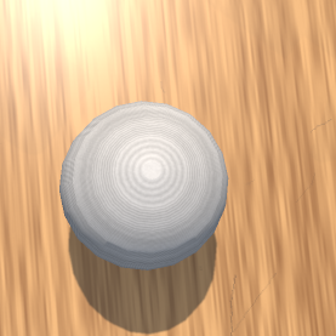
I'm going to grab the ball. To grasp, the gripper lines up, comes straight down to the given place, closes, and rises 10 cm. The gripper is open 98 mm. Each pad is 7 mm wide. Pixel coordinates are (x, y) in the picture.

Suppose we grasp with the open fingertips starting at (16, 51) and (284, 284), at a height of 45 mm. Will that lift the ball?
No
